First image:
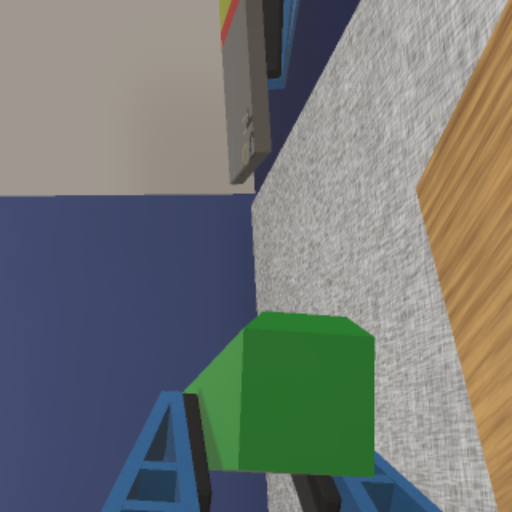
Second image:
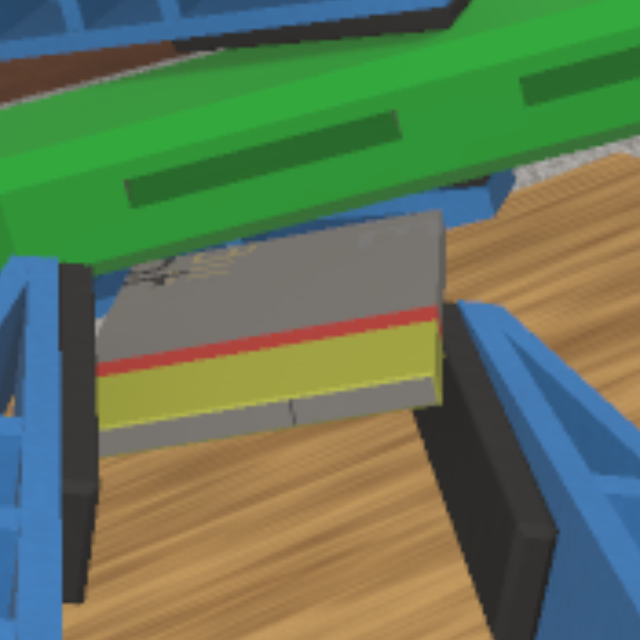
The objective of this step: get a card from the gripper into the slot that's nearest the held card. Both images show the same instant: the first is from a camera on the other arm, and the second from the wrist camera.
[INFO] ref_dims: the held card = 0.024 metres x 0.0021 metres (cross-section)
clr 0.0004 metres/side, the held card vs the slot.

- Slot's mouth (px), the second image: [262, 159]
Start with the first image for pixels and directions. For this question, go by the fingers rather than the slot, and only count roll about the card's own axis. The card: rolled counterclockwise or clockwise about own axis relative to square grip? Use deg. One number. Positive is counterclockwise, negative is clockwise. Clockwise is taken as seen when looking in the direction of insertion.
21
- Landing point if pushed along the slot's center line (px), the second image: [257, 140]
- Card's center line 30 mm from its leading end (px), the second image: [243, 407]
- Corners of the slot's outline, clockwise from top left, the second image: [122, 180], [395, 109], [402, 139], [131, 209]
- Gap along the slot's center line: 23.9 mm
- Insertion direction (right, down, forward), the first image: [-0.06, 0.97, -0.23]
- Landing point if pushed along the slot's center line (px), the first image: [241, 344]
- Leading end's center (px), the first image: [248, 170]
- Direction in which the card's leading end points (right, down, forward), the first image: [0.06, 1.00, -0.05]
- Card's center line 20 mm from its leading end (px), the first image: [239, 26]
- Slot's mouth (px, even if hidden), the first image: [256, 345]
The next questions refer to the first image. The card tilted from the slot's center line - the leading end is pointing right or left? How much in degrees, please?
Right, 6 degrees
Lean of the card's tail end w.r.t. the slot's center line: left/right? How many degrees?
Left, 6 degrees
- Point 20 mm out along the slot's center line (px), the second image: [287, 250]
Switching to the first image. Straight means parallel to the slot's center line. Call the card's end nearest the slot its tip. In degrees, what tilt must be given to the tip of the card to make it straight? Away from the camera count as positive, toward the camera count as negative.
-11°
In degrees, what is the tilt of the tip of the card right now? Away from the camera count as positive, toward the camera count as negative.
+11°
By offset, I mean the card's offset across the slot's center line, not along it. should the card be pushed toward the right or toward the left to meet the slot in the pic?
toward the right
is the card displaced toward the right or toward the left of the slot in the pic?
toward the left
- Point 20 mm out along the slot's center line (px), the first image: [261, 198]
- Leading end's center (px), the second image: [287, 249]
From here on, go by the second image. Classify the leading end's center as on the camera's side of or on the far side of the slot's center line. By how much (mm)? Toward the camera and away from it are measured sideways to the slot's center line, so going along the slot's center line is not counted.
Camera's side, 1.9 mm
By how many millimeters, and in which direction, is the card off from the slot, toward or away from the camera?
1.9 mm toward the camera
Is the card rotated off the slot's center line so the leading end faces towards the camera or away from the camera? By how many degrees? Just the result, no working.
Away, 7 degrees
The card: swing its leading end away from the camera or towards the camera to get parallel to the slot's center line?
Towards
